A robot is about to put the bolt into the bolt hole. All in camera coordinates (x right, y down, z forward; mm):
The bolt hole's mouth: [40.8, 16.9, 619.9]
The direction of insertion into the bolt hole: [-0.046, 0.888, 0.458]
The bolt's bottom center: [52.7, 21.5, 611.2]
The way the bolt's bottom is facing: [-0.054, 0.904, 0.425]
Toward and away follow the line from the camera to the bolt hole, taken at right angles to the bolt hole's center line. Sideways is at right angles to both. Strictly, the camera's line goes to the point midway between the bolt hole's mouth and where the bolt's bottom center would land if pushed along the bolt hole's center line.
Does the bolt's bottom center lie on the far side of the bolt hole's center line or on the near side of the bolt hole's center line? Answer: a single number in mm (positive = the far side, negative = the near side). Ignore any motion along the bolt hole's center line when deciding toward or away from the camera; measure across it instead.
-8

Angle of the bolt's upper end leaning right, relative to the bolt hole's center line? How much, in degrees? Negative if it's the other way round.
0.2

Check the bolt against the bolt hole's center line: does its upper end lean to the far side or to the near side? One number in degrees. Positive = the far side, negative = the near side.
2.1

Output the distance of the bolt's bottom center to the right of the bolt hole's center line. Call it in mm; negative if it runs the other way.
13
